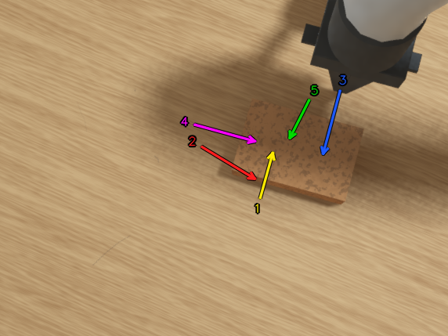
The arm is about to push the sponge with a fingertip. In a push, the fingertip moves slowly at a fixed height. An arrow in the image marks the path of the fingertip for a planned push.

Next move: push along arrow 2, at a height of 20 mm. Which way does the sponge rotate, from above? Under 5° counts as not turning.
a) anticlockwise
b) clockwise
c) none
a
